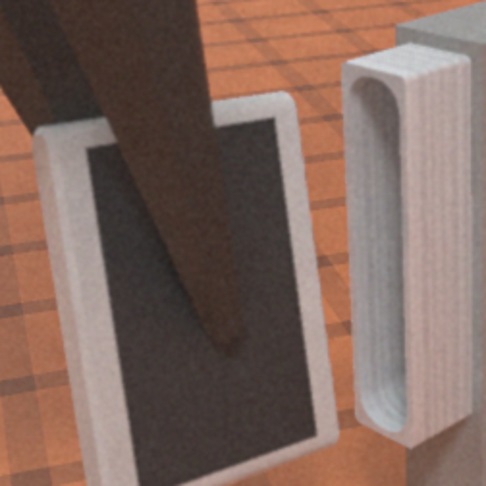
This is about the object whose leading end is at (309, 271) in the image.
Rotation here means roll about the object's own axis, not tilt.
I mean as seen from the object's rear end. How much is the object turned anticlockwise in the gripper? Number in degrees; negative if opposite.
14
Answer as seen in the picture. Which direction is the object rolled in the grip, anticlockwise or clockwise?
Anticlockwise
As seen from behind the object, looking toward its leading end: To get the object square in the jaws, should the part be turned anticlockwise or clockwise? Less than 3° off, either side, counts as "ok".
Clockwise
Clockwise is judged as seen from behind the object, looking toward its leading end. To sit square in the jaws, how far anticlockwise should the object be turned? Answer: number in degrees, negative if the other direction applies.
-14
